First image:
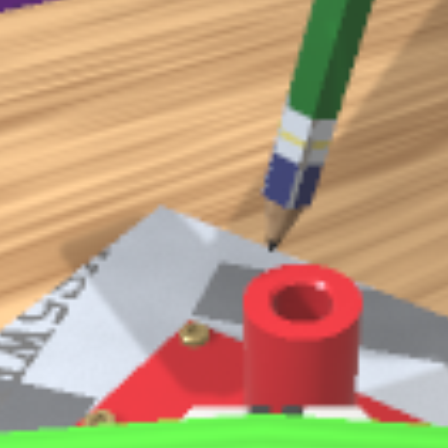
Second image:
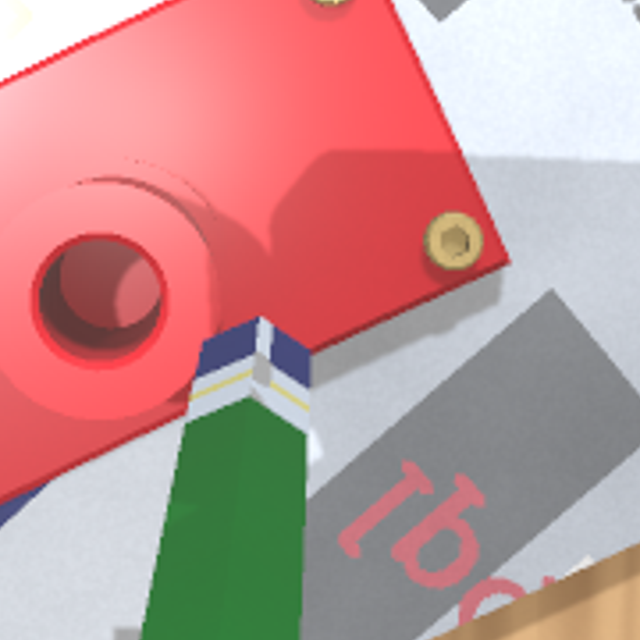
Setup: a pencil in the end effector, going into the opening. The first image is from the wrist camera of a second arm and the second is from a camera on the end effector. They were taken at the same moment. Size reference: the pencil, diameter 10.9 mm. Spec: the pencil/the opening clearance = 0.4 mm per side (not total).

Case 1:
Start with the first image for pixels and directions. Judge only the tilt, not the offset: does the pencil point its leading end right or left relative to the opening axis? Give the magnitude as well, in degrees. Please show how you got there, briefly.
Leading end at (271, 250)
30 mm back along its center line: (308, 118)
If it were straight, that would be at (270, 117)
The difference has a component of 38.2 px right
At about 5.5 px/mm, that's 38.2 / 5.5 = 6.9 mm
Its tail end leans asin(6.9 / 30) = 13° that way, so its leading end points left
So: 13 deg left
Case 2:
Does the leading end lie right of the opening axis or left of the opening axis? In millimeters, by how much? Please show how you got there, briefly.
Leading end at (271, 250), opening at (302, 300)
Gap along the axis ≈ 1.3 mm
Pushed straight in, it lands at (271, 255)
Its miss has a component of 32.1 px left
Scale that way ≈ 5.14 px/mm
Offset = 32.1 / 5.14 = 6.2 mm
So: 6.2 mm left
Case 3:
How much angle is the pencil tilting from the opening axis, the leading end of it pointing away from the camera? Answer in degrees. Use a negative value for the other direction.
-3
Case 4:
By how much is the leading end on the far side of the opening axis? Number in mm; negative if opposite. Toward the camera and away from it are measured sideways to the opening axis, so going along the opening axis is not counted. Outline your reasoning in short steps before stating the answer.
Leading end at (271, 250), opening at (302, 300)
Gap along the axis ≈ 1.3 mm
Pushed straight in, it lands at (271, 255)
Its miss has a component of 44.6 px away from the camera
Scale that way ≈ 3.21 px/mm
Offset = 44.6 / 3.21 = 13.9 mm
So: 13.9
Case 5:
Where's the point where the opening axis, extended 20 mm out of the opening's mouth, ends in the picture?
(304, 213)
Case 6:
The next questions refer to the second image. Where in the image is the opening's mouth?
(99, 301)
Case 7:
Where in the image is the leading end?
(260, 325)
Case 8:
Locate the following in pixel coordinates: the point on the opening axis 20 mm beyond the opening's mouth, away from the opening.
(89, 323)
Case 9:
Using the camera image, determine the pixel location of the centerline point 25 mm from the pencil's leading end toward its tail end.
(248, 424)
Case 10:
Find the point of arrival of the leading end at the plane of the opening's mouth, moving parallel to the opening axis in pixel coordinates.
(259, 324)
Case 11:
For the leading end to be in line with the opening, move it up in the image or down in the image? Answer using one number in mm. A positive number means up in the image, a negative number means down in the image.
2.3
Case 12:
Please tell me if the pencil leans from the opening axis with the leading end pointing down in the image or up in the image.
Up
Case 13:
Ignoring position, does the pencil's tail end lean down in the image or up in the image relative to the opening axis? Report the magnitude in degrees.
13 deg down
